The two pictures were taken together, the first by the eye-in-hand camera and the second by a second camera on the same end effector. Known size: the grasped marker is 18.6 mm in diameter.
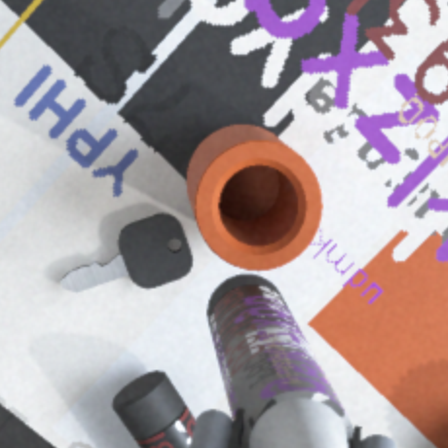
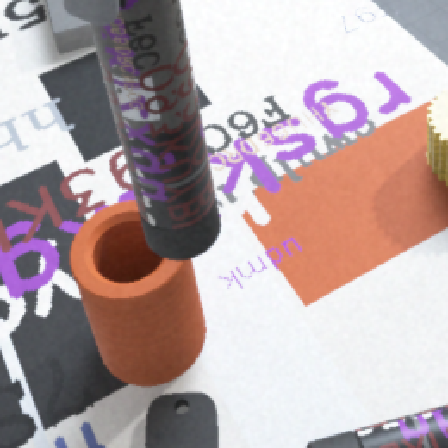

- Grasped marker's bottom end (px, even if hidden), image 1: (245, 311)
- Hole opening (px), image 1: (259, 207)
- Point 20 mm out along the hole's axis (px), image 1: (269, 221)
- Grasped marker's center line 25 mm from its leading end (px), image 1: (257, 341)
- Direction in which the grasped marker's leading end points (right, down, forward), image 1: [-0.15, -0.38, 0.91]
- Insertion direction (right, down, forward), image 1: [-0.15, -0.38, 0.91]
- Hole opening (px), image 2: (128, 246)
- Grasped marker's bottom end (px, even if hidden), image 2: (183, 230)
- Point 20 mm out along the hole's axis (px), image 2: (114, 197)
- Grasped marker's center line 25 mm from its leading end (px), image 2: (168, 160)
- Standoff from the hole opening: 20 mm
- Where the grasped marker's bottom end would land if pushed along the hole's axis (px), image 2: (194, 280)
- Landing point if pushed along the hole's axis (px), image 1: (237, 291)

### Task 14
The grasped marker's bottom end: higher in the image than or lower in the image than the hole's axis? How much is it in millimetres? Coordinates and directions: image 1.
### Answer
Lower, 21 mm

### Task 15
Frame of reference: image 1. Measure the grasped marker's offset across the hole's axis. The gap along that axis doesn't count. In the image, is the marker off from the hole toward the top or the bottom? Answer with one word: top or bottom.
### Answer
bottom

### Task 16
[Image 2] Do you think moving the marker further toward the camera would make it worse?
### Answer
Yes

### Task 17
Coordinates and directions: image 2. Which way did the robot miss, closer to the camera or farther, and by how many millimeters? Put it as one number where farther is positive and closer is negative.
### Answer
-16 mm
